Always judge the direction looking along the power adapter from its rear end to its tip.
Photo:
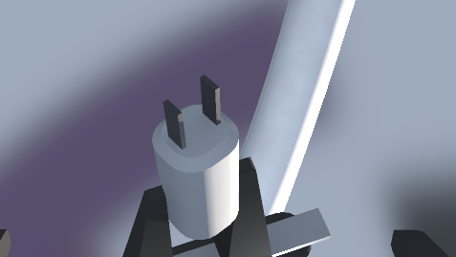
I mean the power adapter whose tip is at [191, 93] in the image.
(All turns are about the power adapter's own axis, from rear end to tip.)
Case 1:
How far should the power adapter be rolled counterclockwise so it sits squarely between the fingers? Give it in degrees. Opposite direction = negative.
20
